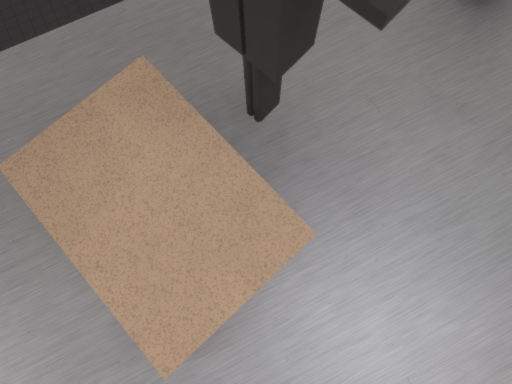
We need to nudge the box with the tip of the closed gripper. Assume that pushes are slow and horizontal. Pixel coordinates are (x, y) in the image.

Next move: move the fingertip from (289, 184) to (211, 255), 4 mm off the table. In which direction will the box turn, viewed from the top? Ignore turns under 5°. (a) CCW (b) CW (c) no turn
b
